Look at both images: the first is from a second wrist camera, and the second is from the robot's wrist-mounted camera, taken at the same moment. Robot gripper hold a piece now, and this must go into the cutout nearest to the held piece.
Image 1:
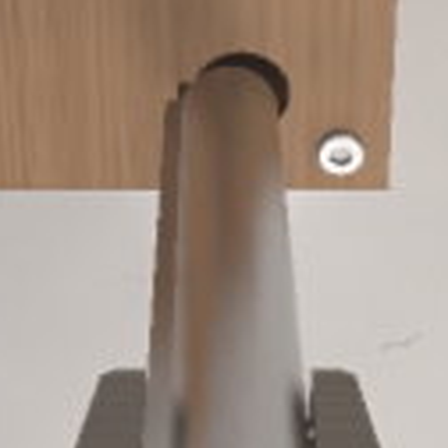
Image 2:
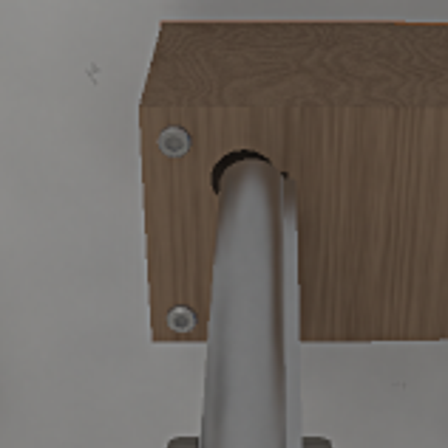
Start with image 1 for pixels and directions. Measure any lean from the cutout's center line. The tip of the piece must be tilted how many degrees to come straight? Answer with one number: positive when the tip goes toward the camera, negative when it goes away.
+8°
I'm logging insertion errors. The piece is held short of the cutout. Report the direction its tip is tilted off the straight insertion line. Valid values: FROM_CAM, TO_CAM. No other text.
FROM_CAM
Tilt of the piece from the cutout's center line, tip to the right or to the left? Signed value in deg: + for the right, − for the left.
-1
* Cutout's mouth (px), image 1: (241, 93)
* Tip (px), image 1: (229, 108)
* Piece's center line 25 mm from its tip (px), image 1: (232, 221)
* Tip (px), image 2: (252, 183)
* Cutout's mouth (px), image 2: (244, 179)
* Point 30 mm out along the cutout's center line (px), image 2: (241, 279)
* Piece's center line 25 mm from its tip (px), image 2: (248, 287)
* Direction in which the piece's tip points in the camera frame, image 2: [0.02, -0.53, 0.85]
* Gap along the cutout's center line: 2 mm
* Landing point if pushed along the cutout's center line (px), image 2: (252, 177)
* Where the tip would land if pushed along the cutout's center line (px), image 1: (229, 96)
